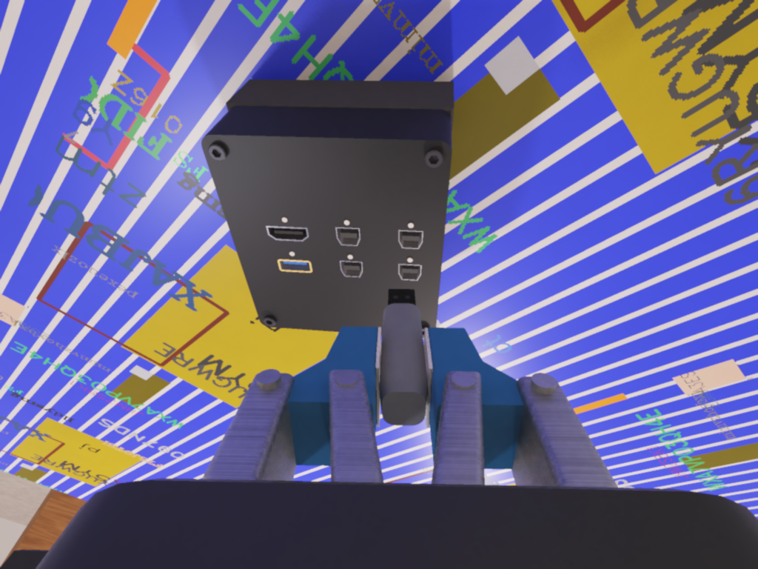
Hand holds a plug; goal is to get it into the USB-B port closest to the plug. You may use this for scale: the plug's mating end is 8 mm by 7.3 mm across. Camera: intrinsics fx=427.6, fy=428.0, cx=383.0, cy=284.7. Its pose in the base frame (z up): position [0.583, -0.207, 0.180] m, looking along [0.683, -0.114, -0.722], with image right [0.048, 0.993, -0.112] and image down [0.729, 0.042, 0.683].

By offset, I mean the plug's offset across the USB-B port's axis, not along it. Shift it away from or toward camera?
Away

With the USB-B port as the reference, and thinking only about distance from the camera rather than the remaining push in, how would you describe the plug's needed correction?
Further from the camera

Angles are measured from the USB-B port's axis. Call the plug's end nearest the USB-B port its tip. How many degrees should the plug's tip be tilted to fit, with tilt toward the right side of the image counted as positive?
4°

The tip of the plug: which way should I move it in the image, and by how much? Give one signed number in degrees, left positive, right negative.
-4°

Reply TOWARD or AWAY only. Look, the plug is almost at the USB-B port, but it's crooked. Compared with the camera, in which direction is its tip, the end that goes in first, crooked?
AWAY

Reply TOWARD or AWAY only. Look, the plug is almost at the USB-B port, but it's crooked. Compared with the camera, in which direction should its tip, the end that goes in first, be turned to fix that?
TOWARD

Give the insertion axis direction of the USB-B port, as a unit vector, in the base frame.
[0.00, 0.00, -1.00]

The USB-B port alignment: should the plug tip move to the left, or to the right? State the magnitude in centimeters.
right, 0.1 cm

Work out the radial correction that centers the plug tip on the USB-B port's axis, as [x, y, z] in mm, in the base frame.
[1.8, 0.7, 0.0]

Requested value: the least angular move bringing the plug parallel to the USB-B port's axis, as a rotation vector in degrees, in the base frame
[5, 18, 0]
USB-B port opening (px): [410, 239]
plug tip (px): [401, 299]
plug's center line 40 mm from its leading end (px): [403, 380]
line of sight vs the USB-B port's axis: 37°
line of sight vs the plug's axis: 27°
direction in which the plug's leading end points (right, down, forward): [0.03, -0.43, 0.90]
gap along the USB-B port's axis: 3.3 cm
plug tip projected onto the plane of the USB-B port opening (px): [408, 235]
